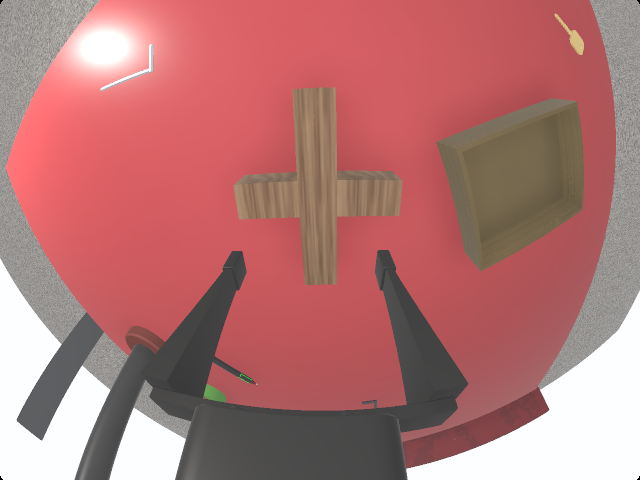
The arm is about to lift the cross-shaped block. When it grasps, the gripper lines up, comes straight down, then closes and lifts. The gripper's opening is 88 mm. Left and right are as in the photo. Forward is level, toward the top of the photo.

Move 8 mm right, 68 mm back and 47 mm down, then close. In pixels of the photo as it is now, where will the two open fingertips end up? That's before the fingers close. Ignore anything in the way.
(277, 292) and (367, 292)

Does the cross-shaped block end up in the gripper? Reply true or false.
false

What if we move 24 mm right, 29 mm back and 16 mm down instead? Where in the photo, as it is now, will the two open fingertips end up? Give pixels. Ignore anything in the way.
(286, 282) and (397, 280)

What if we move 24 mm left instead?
(212, 261) and (339, 261)

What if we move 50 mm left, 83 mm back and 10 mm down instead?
(214, 326) and (305, 331)

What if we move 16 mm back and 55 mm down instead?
(263, 242) and (362, 242)

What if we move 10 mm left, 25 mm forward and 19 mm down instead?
(234, 216) and (360, 214)

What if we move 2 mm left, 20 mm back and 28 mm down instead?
(255, 263) and (364, 262)

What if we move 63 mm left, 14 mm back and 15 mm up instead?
(165, 285) and (279, 291)

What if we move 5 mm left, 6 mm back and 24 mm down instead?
(248, 250) and (363, 250)
